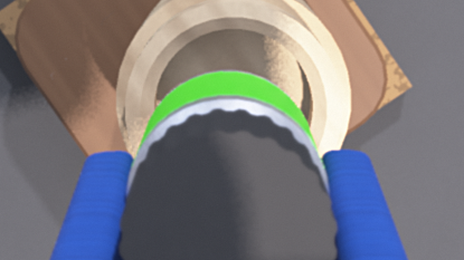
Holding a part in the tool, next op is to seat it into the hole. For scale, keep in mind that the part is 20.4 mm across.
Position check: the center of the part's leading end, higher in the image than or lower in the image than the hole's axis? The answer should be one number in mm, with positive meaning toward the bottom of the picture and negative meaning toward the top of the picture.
0.6

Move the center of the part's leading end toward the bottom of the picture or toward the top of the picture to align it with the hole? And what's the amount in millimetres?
0.6 mm up

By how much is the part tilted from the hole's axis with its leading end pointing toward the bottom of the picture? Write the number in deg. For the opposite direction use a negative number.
0.6

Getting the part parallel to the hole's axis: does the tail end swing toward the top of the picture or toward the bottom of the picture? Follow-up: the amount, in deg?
0.6° down

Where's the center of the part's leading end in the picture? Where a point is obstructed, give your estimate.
(227, 151)

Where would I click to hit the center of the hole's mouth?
(233, 109)

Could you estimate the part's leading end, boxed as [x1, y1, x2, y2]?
[159, 84, 295, 218]

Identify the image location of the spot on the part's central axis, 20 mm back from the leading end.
(227, 190)

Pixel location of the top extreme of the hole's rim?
(233, 30)

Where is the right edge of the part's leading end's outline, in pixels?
(295, 151)

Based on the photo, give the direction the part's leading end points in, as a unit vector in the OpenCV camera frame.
[0.00, -0.05, 1.00]

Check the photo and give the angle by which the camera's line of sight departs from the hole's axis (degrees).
10.1

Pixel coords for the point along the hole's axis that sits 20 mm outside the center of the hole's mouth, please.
(234, 138)

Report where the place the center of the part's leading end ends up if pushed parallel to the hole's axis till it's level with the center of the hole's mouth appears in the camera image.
(227, 114)

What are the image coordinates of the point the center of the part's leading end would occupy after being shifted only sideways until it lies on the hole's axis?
(235, 146)

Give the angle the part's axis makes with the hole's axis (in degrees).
0.6
